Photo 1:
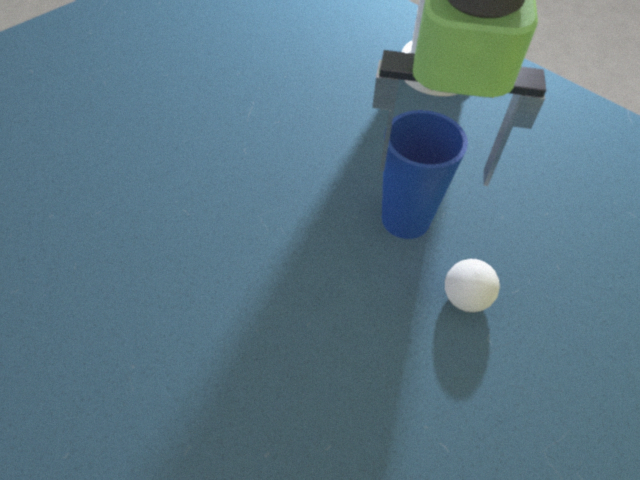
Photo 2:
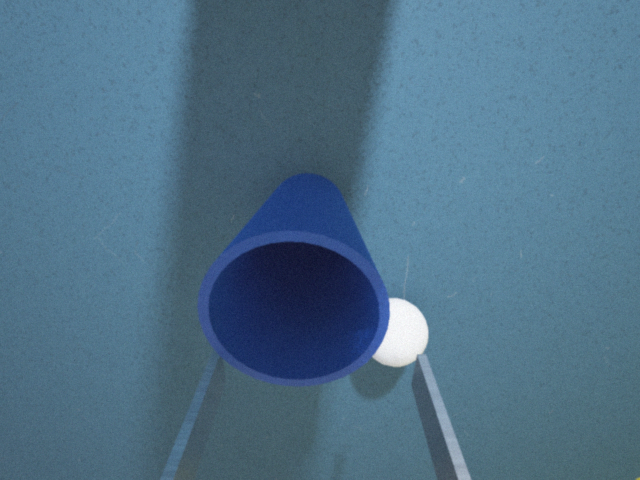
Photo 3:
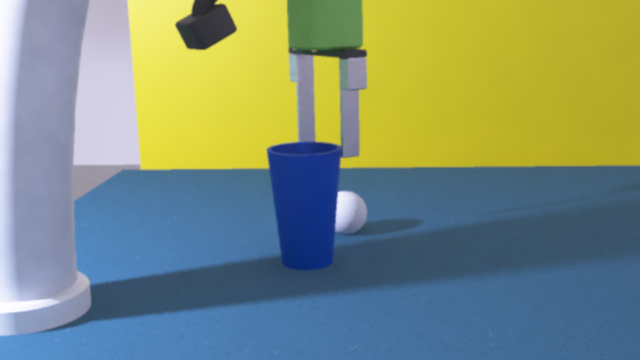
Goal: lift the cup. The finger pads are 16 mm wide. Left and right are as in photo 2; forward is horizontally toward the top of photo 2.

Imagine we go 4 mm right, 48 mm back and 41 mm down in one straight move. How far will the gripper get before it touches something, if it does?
All the way
